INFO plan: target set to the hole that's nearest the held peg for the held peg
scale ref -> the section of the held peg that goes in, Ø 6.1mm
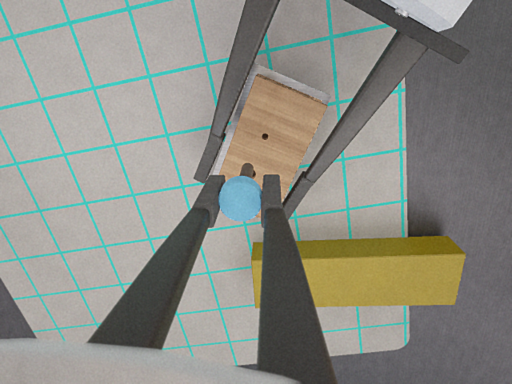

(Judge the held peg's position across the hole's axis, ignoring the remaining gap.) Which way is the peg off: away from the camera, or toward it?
toward
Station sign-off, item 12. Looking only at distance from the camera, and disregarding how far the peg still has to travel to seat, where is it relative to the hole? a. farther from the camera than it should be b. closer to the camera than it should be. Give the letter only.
b
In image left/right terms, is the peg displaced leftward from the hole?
Yes
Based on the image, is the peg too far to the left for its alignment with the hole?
Yes
